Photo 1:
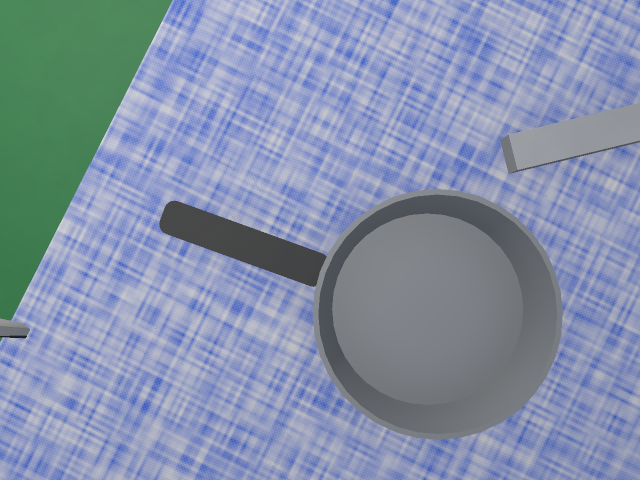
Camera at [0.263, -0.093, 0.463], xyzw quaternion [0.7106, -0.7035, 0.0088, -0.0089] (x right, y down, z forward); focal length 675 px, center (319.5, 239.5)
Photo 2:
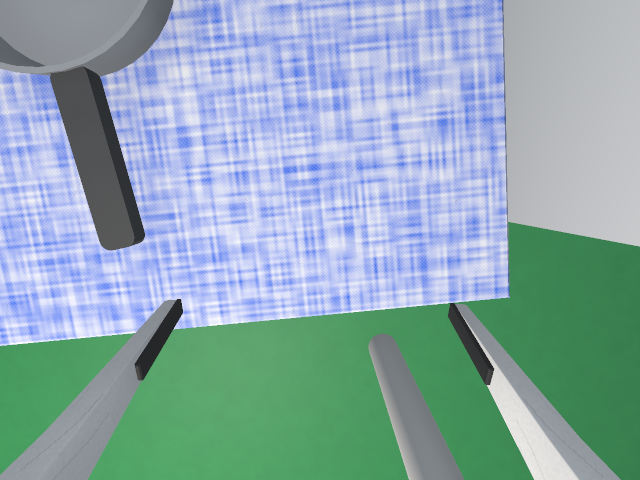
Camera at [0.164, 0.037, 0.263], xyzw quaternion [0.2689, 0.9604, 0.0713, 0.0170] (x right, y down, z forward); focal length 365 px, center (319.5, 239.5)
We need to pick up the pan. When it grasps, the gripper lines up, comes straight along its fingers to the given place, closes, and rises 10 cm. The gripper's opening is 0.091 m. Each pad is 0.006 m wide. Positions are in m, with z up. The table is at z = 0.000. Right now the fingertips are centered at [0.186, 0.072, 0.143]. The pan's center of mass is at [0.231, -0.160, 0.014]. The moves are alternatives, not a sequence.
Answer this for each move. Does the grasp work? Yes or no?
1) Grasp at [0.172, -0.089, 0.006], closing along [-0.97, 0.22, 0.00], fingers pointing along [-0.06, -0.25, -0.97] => No
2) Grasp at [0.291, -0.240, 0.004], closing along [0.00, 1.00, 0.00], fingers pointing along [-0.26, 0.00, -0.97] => No
